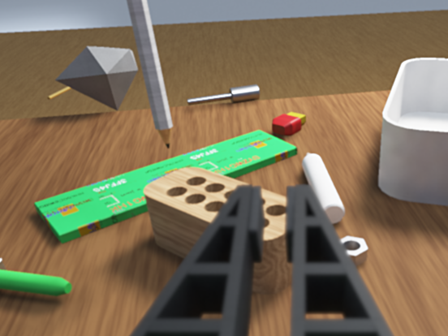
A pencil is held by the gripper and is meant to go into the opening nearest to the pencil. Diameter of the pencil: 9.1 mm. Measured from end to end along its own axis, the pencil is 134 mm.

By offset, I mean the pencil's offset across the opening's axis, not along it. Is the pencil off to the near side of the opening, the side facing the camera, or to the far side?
far

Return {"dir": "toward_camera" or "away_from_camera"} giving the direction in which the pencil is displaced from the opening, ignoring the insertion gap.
{"dir": "away_from_camera"}

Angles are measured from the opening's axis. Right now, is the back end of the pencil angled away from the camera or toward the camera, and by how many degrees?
Away from the camera, 9.1 degrees

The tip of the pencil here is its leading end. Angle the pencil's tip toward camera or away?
away
